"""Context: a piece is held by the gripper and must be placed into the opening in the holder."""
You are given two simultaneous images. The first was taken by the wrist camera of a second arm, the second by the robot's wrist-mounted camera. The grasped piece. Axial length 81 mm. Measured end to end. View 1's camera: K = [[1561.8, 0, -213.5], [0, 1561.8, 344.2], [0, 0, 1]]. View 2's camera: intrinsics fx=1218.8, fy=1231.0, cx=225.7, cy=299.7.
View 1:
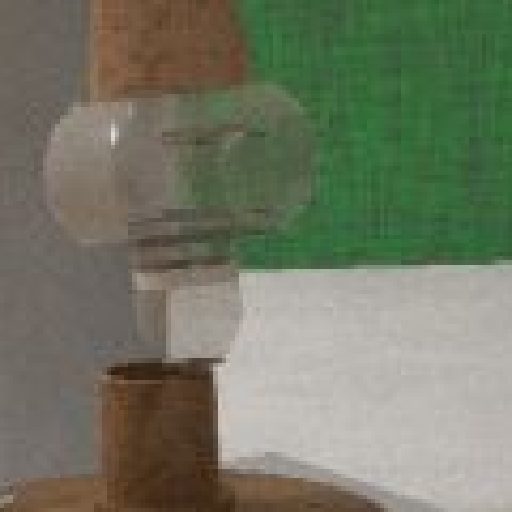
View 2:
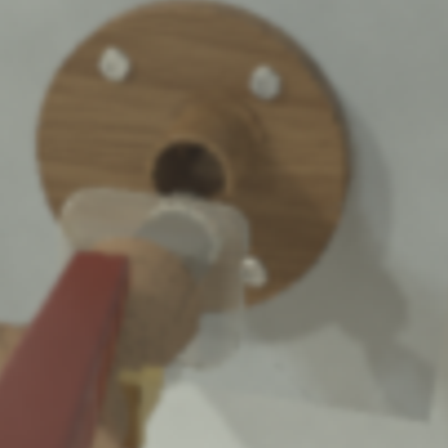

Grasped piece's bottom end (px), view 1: (194, 363)
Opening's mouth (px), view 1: (155, 369)
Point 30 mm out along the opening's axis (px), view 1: (145, 166)
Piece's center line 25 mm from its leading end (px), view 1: (179, 189)
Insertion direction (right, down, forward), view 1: [0.09, 0.98, 0.16]
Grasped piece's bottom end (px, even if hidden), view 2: (195, 220)
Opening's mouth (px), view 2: (188, 178)
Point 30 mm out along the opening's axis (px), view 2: (144, 243)
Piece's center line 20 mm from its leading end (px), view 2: (165, 259)
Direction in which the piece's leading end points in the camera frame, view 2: [0.23, -0.40, 0.89]
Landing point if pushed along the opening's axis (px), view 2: (197, 216)
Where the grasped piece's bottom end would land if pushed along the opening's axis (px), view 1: (194, 375)
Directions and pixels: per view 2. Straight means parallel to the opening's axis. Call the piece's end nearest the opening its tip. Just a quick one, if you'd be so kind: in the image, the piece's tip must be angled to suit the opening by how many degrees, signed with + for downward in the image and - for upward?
-3°
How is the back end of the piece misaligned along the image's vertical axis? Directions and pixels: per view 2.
Tilted up
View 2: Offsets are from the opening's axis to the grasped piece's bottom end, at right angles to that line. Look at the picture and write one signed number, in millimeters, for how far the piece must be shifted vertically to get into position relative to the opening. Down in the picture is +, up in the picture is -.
-7.6 mm
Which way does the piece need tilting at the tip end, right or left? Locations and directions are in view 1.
Left
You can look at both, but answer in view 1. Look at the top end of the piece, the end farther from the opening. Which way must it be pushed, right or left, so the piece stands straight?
Right
